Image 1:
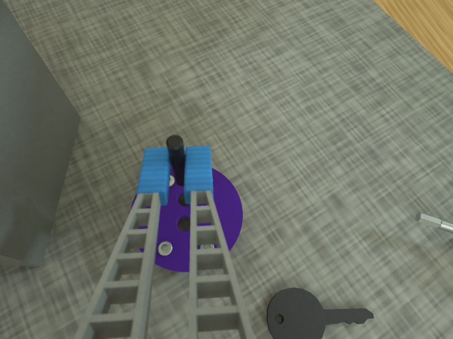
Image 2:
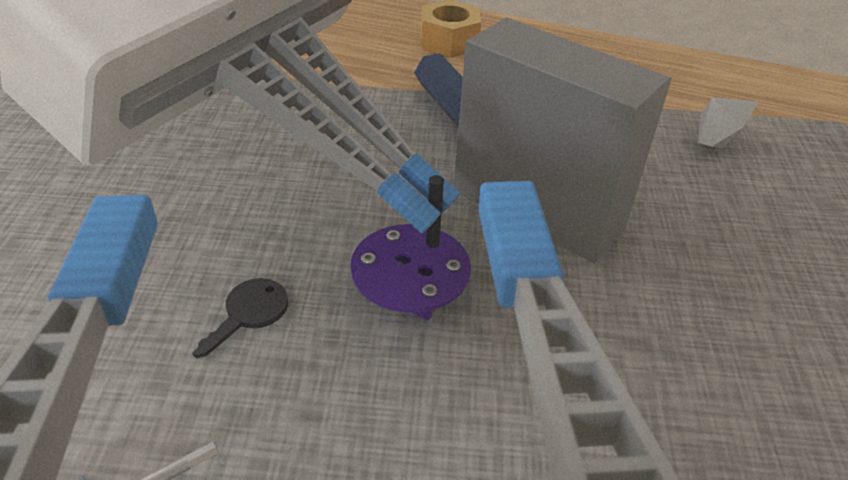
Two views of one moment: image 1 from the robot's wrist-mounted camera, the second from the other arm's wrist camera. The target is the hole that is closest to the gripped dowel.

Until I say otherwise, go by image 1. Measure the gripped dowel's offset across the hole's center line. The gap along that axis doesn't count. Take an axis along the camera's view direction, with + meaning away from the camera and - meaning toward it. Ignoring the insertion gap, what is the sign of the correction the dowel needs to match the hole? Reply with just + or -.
-

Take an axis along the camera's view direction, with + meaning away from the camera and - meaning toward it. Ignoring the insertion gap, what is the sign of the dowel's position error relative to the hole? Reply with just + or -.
+

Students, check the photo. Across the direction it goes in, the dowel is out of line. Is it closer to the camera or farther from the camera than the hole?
Farther
